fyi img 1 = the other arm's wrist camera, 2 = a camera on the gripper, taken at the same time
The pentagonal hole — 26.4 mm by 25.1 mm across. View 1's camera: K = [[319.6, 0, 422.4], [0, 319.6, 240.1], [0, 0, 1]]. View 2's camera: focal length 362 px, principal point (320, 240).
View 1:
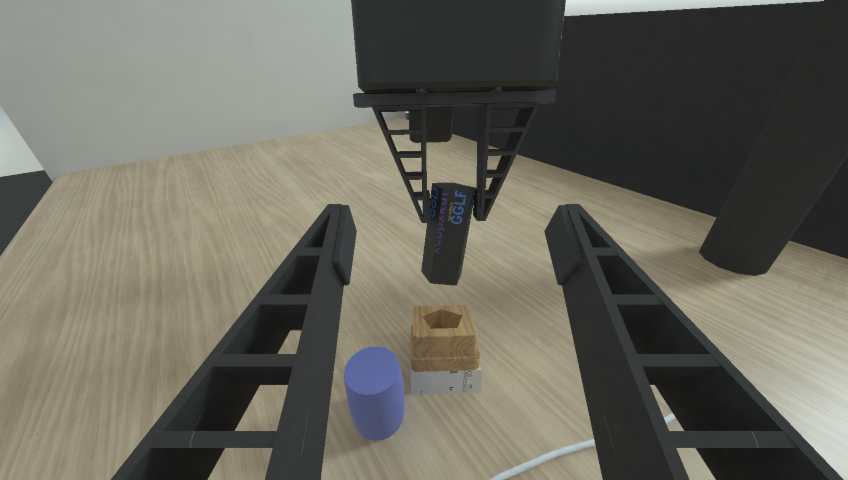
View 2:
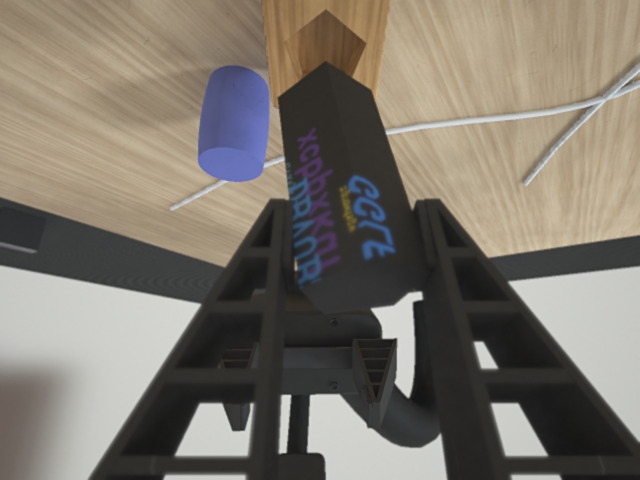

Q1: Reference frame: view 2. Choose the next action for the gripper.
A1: Tilt the held insert's back end 7° left and 6° towards the camera, pivoting on its tip. Then push it straight in.
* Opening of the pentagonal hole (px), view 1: (442, 319)
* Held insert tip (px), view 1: (441, 276)
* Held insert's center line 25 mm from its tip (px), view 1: (447, 238)
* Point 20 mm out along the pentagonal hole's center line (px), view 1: (442, 290)
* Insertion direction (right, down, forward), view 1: [0.02, 0.97, 0.26]
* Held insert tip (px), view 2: (324, 106)
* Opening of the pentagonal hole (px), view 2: (324, 56)
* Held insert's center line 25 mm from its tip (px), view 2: (339, 173)
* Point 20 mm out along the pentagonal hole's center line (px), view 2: (325, 88)
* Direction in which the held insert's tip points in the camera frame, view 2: [-0.13, -0.84, 0.53]
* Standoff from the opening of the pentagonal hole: 2.9 cm
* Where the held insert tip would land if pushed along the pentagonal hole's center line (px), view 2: (323, 56)
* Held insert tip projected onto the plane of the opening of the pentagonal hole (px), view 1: (442, 319)
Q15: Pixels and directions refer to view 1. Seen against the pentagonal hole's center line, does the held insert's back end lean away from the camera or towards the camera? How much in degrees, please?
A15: 5° towards
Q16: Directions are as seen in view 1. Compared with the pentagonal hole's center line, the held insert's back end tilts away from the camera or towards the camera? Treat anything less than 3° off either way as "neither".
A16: Towards
